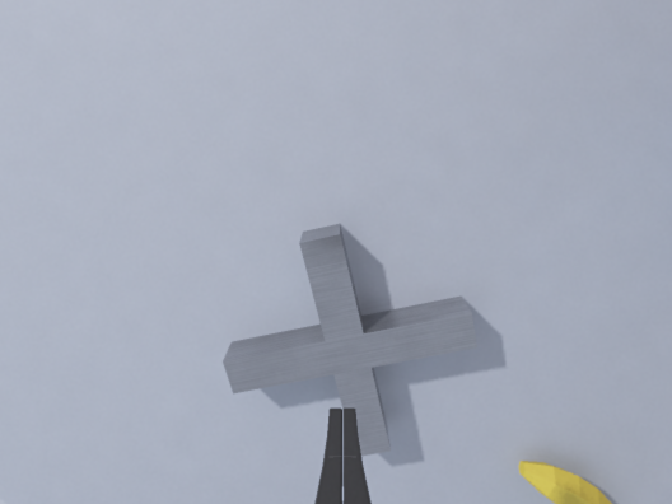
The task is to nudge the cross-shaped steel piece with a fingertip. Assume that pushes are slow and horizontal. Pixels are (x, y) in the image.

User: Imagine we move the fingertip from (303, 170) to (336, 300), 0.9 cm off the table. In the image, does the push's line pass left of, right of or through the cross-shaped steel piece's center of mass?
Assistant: Through it

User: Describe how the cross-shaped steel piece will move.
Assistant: It slides along with almost no turn.
